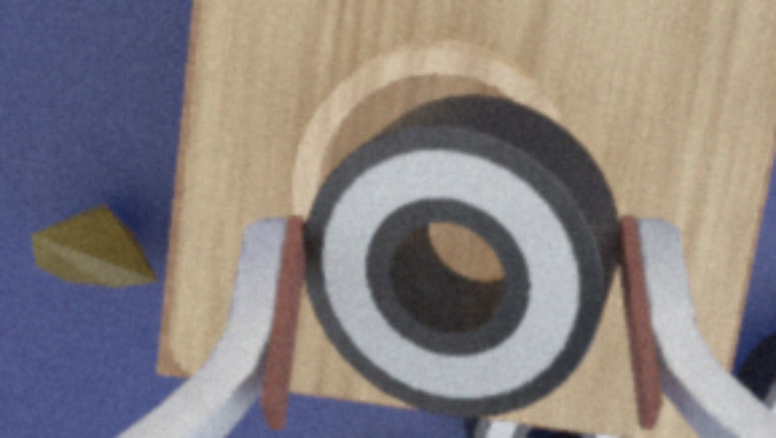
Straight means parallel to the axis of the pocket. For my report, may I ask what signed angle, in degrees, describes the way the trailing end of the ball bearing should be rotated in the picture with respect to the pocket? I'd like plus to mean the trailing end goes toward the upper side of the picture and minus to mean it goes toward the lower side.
+7°

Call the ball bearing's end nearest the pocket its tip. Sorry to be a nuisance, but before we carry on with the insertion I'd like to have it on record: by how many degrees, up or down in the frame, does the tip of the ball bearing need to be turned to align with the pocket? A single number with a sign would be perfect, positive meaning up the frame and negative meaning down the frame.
-7°

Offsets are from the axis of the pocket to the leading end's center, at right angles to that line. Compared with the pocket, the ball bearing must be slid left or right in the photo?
Left

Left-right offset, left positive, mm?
-7 mm

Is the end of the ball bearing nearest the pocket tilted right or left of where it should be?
right
